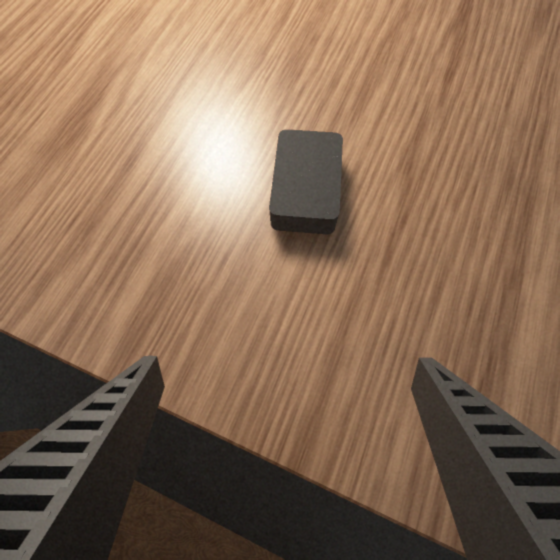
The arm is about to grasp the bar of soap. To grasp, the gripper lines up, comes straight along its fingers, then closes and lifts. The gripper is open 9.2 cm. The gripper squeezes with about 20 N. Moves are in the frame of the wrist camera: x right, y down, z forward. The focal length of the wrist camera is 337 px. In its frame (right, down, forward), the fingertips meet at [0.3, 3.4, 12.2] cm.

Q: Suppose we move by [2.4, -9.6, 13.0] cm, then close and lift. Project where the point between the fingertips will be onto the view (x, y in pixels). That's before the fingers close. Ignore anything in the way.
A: [314, 197]

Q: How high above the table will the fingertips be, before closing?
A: 1.8 cm

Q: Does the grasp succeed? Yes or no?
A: Yes
